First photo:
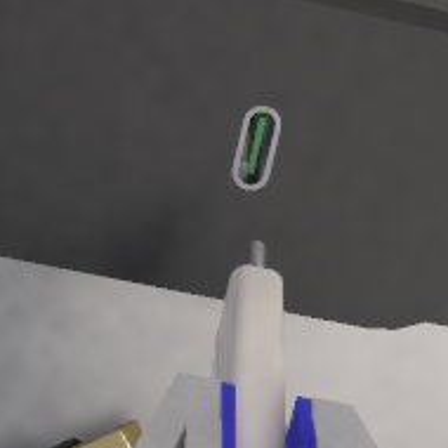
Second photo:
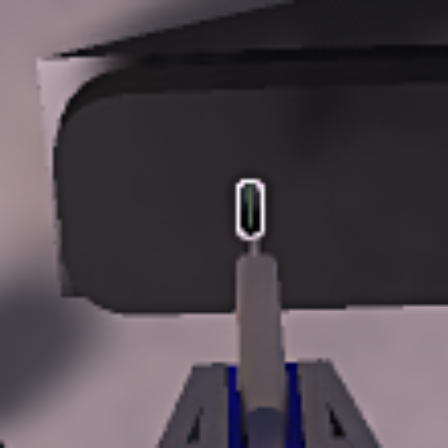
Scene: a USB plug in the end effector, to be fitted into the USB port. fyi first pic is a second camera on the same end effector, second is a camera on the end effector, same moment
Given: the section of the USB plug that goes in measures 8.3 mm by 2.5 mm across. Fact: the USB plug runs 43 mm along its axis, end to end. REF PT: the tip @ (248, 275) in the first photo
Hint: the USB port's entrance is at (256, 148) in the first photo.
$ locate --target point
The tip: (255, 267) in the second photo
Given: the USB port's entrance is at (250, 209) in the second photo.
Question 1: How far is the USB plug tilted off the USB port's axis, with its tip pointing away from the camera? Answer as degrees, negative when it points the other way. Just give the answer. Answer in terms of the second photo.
+5

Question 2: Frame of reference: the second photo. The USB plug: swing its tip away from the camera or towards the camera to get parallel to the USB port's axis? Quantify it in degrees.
towards, 5 deg

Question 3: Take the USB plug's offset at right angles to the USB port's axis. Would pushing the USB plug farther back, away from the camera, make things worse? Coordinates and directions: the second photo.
No

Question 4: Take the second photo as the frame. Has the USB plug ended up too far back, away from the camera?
No
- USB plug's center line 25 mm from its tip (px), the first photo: (247, 413)
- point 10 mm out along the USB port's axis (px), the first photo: (258, 179)
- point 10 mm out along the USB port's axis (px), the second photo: (252, 242)
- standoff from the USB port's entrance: 25.3 mm
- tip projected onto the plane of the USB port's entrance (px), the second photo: (250, 180)
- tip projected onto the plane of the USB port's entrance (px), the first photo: (246, 186)

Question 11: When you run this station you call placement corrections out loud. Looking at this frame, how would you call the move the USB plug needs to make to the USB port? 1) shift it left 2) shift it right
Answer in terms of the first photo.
2

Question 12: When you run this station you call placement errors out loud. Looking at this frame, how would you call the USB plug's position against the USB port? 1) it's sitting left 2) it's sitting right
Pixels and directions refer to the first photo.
1
